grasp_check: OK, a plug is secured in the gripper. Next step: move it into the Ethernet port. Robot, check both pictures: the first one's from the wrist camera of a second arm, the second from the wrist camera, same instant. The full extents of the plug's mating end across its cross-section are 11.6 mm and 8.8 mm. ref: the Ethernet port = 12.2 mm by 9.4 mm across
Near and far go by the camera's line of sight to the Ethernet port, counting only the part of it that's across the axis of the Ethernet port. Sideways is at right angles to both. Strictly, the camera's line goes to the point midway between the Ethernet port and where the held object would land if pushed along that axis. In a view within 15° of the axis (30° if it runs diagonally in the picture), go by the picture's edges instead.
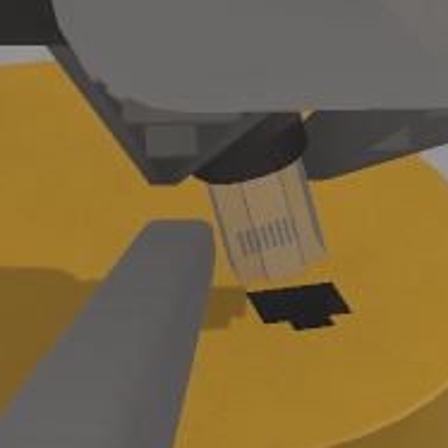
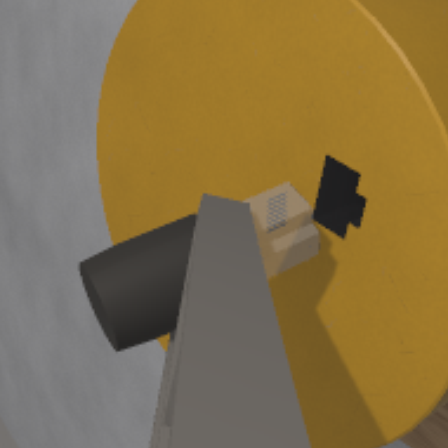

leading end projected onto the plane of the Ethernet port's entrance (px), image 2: (326, 210)
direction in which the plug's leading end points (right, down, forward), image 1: [0.16, 0.85, 0.50]
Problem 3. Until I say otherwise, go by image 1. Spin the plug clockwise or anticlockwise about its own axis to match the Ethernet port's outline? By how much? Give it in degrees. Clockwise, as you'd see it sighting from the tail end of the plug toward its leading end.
anticlockwise, 7 degrees
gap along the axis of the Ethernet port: 6.1 mm
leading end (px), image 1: (278, 261)
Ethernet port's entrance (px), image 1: (298, 302)
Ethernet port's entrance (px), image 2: (335, 197)
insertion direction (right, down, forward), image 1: [-0.19, 0.81, 0.55]
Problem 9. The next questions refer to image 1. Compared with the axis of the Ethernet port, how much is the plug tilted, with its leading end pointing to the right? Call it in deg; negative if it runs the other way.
20
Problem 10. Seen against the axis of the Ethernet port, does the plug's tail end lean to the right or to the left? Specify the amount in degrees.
left, 20 degrees
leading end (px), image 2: (300, 220)
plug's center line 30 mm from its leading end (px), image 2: (124, 296)
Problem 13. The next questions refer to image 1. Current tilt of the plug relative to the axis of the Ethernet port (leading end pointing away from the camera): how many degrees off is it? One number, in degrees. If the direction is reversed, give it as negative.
-5
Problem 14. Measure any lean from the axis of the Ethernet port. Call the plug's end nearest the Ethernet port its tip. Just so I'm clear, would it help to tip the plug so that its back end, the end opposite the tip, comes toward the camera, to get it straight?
Yes
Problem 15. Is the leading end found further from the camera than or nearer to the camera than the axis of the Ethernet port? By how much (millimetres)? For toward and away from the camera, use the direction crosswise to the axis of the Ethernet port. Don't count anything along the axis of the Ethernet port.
nearer, 0.3 mm
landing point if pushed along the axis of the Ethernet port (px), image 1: (273, 300)
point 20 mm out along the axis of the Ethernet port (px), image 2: (243, 231)
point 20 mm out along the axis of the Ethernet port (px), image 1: (317, 172)
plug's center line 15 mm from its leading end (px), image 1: (249, 158)
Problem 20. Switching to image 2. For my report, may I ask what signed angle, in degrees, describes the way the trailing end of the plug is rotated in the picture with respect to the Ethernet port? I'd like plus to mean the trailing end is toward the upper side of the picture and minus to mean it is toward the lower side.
-3°
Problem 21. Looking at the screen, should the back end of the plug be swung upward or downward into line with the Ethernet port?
upward
